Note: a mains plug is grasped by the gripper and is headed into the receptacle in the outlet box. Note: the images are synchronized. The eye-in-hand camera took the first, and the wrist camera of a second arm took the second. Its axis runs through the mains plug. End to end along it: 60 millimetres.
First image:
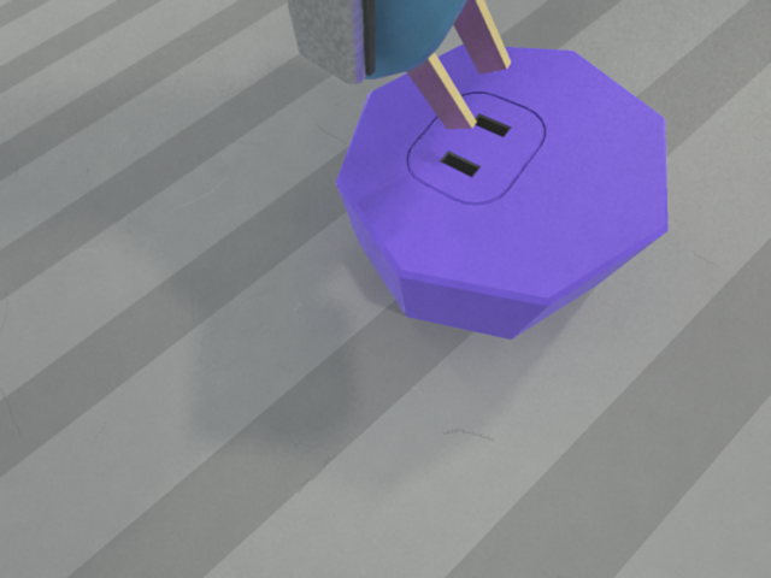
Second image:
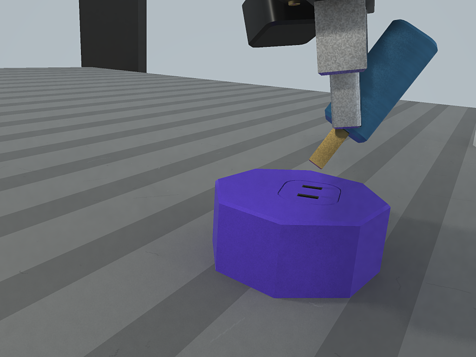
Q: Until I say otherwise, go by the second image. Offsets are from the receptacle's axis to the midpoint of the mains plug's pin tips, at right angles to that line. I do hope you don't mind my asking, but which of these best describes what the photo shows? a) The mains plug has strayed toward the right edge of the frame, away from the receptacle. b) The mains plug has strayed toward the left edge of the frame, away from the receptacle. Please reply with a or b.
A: a

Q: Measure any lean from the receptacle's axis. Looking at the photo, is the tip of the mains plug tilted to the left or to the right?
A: To the left.

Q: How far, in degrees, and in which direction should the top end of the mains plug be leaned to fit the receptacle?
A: 31° to the left

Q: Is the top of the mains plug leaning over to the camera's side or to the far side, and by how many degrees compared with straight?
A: To the far side, 12 degrees.

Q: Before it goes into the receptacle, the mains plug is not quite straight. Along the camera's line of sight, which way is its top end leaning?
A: Away from the camera

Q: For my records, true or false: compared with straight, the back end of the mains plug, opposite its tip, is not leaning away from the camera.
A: False
